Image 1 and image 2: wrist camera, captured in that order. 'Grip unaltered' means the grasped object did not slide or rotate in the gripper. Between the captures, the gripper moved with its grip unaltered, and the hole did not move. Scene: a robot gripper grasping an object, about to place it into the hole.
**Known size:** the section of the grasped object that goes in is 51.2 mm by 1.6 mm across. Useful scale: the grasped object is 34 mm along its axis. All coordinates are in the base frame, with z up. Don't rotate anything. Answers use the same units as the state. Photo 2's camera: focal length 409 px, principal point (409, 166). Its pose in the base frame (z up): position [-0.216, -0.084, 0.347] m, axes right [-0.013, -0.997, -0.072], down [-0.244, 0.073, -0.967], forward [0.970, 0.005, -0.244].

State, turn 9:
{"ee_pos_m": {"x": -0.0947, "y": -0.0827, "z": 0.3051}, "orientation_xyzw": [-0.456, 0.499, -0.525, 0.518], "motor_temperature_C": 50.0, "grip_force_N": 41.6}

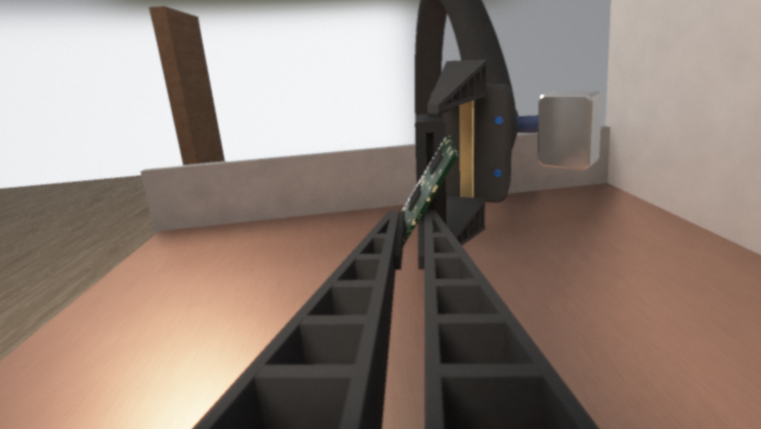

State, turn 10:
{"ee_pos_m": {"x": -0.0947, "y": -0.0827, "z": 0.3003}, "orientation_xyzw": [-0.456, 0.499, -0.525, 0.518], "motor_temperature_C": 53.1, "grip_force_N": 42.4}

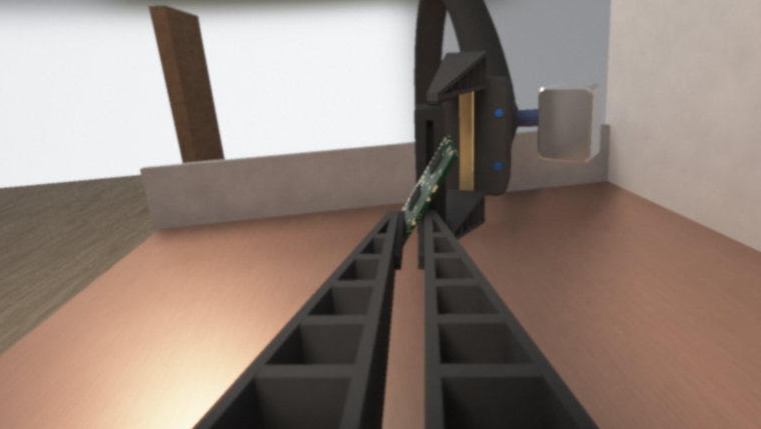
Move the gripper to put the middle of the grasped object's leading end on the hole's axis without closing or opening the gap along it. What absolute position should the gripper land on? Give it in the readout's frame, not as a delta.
{"x": -0.0950, "y": -0.0891, "z": 0.2992}
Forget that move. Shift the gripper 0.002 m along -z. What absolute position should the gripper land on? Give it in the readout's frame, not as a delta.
{"x": -0.0947, "y": -0.0827, "z": 0.2983}
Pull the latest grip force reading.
42.4 N
